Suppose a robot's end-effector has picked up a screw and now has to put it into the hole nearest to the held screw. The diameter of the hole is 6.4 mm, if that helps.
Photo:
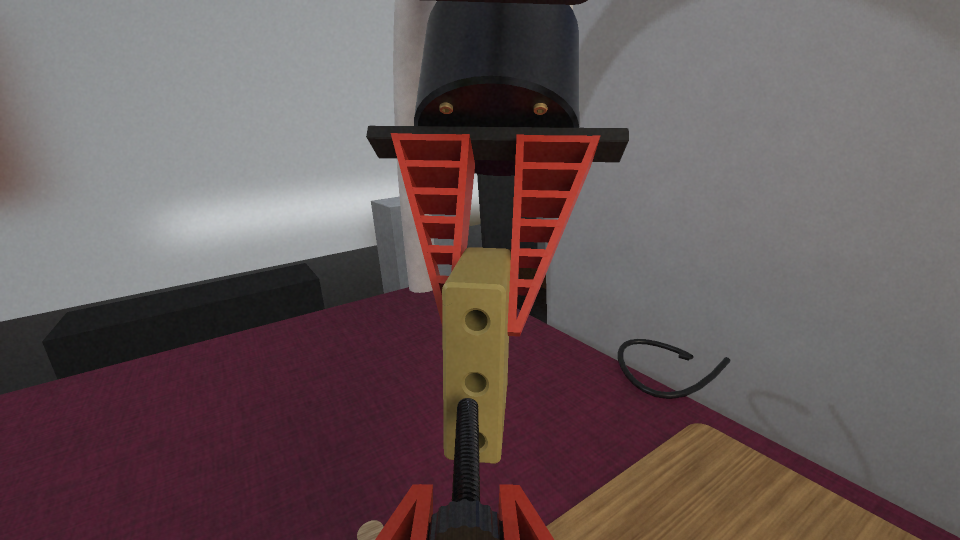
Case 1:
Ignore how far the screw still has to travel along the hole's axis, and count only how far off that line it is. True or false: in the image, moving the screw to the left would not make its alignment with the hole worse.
False
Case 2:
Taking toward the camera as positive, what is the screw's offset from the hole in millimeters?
-3.0 mm
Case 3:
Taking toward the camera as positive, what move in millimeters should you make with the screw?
3.0 mm
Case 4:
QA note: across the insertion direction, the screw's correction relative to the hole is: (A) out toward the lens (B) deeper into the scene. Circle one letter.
A
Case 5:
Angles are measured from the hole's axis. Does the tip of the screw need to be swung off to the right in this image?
Yes.
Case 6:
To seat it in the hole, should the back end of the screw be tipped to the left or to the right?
left
